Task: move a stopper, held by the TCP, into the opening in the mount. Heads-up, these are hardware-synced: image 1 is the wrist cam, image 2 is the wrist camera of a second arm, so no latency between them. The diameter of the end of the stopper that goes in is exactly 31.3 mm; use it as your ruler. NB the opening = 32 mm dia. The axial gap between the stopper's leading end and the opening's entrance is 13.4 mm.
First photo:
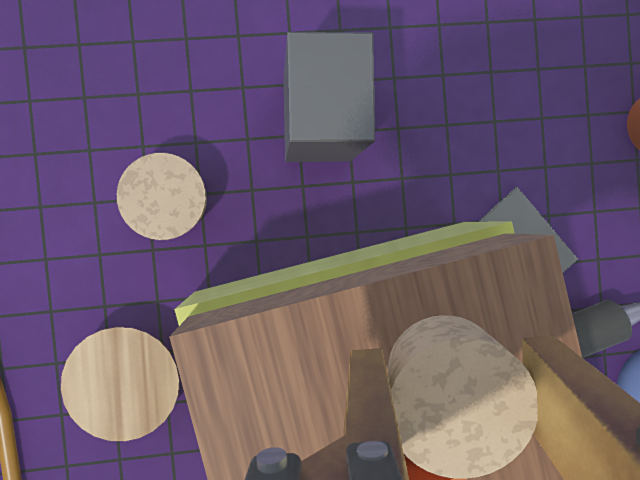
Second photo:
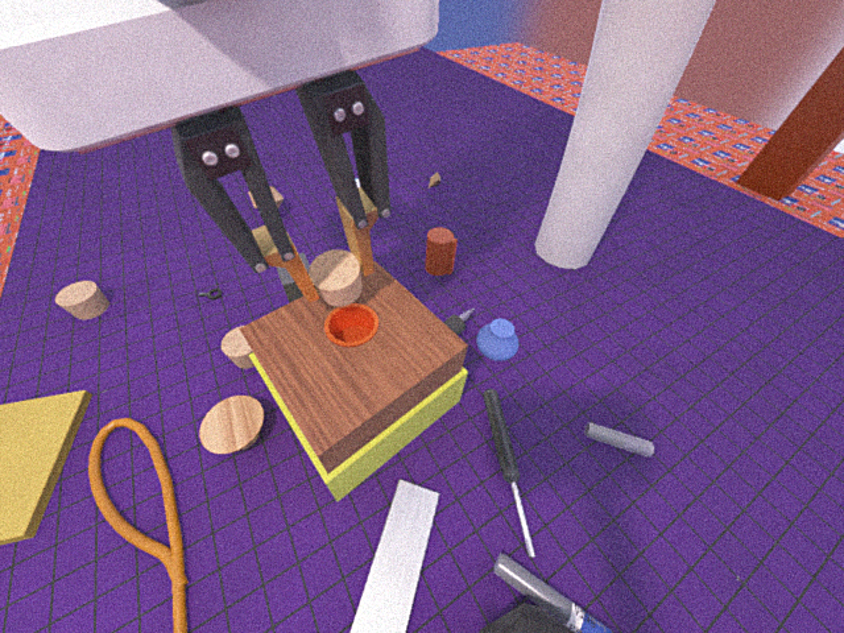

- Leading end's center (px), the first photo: (443, 368)
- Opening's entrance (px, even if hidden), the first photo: (423, 433)
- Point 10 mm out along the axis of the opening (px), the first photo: (434, 447)
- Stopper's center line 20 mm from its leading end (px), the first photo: (459, 403)
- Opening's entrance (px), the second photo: (351, 323)
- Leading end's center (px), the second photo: (341, 288)
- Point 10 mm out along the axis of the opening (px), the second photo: (350, 314)
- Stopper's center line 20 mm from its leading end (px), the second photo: (335, 272)
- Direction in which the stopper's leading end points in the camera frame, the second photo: [0.02, 0.51, 0.86]
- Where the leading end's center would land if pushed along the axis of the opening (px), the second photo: (343, 301)
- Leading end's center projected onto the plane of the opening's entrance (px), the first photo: (429, 356)

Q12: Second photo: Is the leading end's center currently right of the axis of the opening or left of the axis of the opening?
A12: Left

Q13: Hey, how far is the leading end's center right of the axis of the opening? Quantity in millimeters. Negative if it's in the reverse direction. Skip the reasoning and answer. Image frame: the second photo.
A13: -3

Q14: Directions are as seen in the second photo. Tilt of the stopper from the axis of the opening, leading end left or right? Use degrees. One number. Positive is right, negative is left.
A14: +5

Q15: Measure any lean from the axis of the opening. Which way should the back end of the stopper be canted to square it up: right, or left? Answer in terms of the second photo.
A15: It should be canted right.

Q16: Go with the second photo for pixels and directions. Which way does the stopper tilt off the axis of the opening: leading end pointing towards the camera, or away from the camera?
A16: Away

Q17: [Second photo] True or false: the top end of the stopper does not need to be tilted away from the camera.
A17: False

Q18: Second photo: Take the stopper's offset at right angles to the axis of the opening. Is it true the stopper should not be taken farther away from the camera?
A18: Yes

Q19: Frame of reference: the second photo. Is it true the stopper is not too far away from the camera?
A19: No
